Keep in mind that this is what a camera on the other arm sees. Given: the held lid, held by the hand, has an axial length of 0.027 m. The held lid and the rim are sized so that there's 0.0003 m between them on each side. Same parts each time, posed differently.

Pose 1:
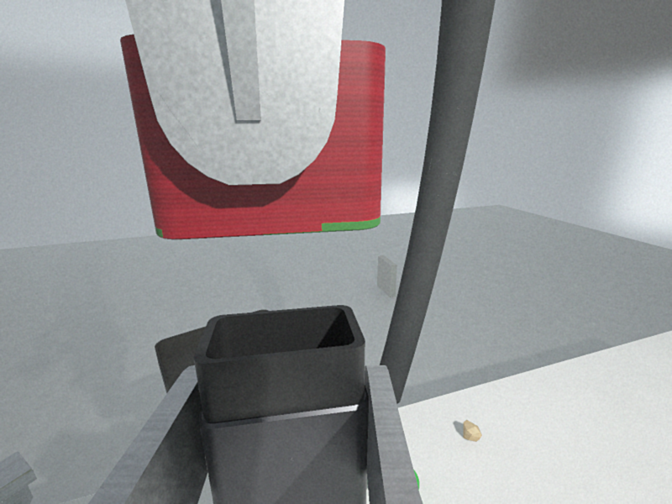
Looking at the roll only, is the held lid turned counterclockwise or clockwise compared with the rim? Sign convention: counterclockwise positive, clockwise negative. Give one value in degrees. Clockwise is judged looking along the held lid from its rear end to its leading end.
0
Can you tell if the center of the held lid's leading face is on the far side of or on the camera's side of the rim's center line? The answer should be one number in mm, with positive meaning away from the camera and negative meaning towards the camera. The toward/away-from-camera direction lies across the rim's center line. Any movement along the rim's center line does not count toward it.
0
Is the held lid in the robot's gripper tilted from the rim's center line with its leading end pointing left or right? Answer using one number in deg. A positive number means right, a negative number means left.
0
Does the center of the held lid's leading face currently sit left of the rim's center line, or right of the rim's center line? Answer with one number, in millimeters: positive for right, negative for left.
0
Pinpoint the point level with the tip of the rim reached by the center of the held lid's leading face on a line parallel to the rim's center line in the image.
[282, 329]
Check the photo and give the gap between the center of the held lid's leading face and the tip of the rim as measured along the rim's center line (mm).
23

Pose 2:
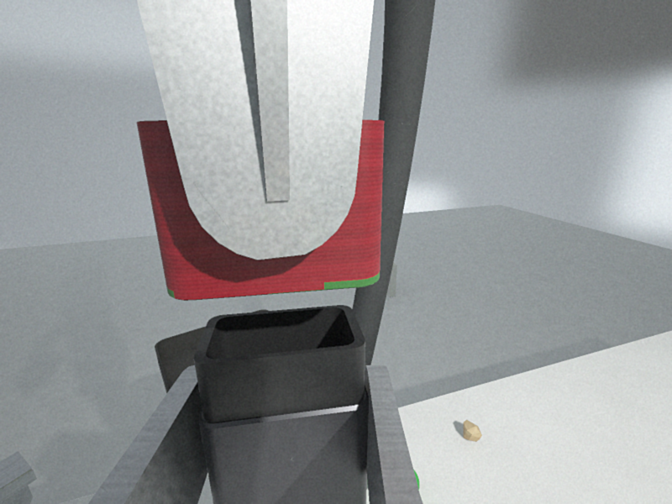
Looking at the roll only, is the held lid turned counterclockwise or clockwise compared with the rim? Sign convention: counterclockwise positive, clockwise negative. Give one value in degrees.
0
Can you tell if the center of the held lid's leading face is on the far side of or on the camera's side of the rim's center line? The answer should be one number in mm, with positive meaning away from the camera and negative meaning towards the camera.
0
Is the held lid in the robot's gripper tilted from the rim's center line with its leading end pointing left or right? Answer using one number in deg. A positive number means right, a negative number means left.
0
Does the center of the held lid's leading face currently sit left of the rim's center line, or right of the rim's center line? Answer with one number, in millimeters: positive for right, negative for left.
0
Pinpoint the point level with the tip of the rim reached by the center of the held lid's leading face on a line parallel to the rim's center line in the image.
[282, 330]
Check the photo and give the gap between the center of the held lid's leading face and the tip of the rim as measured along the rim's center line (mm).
13

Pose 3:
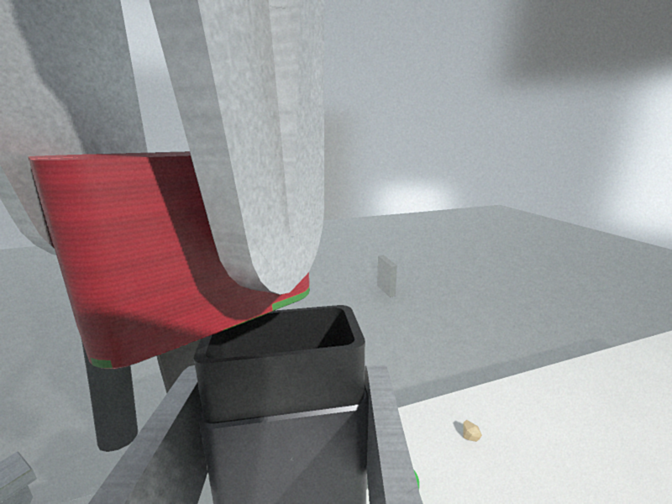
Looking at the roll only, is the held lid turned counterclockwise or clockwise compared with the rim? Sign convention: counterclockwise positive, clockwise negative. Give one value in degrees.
33
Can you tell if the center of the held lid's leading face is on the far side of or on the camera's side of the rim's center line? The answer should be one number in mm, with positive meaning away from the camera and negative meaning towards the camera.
-2
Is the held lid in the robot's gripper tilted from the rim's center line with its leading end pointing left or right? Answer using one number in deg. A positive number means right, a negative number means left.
0
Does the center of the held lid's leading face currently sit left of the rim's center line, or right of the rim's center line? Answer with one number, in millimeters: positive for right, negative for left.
-14
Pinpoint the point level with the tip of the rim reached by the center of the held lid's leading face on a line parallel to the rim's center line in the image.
[210, 346]
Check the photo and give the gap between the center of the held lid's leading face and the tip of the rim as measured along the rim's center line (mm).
9
